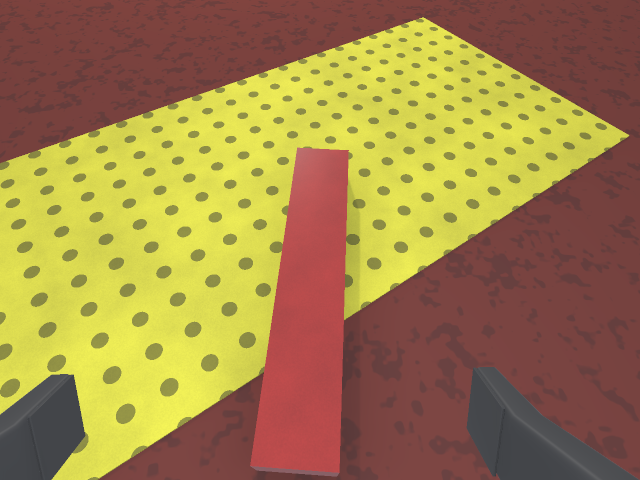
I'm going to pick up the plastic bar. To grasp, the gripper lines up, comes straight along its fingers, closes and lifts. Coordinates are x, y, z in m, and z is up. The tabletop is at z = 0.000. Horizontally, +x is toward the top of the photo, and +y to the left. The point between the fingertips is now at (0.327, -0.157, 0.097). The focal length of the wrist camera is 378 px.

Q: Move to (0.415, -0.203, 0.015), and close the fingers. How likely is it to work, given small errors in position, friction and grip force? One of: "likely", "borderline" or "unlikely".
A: unlikely

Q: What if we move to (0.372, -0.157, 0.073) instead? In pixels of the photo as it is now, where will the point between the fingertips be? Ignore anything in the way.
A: (289, 292)

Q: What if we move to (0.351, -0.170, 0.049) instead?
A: (322, 364)
